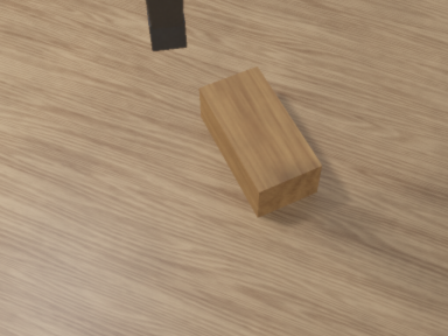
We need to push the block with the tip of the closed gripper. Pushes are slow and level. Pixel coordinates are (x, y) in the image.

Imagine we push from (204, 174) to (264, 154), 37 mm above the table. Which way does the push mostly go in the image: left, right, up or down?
right

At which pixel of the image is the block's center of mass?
(257, 139)

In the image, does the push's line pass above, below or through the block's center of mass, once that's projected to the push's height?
Below it

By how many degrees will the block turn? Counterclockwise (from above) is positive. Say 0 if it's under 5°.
26
